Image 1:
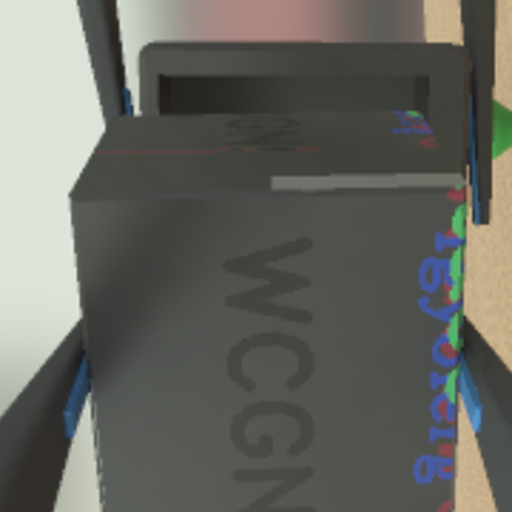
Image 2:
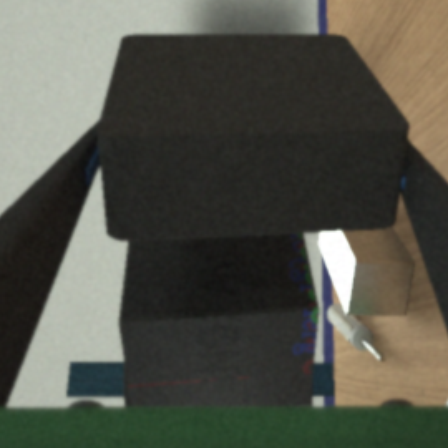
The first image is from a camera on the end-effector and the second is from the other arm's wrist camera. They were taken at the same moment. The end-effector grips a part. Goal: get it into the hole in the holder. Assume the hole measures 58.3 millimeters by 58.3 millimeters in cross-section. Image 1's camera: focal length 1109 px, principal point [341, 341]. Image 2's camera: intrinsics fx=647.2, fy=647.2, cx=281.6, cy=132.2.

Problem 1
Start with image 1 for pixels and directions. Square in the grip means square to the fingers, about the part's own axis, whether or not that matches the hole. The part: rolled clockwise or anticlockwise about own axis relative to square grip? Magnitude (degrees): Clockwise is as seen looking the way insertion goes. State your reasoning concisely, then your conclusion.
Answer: Across its leading end, its midline runs from [129, 260] to [409, 253]
Square in the fingers, that would run from [129, 258] to [409, 255]
So it's rolled about 1° anticlockwise
Answer: 1° anticlockwise
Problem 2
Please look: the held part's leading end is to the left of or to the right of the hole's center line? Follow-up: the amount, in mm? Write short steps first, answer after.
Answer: Leading end at [270, 256], hole at [294, 210]
Gap along the axis ≈ 30.0 mm
Pushed straight in, it lands at [272, 230]
Its miss has a component of 22.7 px to the left
Scale that way ≈ 4.51 px/mm
Offset = 22.7 / 4.51 = 5.0 mm
Answer: 5.0 mm left
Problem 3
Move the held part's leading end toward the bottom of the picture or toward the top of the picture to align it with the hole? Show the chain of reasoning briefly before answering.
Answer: Leading end at [270, 256], hole at [294, 210]
Gap along the axis ≈ 30.0 mm
Pushed straight in, it lands at [272, 230]
Its miss has a component of 20.0 px toward the bottom of the picture
Scale that way ≈ 4.48 px/mm
Offset = 20.0 / 4.48 = 4.5 mm
Answer: up
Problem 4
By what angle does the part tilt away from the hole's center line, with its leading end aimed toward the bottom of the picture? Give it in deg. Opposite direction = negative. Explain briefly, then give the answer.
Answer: Leading end at [270, 256]
50 mm back along its center line: [275, 360]
If it were straight, that would be at [267, 319]
The difference has a component of 42.4 px toward the bottom of the picture
At about 6.27 px/mm, that's 42.4 / 6.27 = 6.8 mm
Its rear end leans asin(6.8 / 50) = 8° that way, so its leading end points toward the top of the picture
Answer: -8
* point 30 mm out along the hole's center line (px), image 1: [296, 233]
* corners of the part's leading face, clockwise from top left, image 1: [118, 119], [413, 114], [407, 378], [140, 387]
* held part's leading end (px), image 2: [217, 244]
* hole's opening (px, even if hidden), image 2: [235, 167]
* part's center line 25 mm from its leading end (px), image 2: [218, 298]
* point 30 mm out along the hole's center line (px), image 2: [234, 251]
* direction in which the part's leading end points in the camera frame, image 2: [0.04, -0.83, -0.56]
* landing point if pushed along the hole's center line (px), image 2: [217, 161]
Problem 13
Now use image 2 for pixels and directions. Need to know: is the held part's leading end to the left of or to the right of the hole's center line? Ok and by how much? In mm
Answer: 5.3 mm left
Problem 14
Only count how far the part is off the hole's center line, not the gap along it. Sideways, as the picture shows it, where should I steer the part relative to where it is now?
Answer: Further right
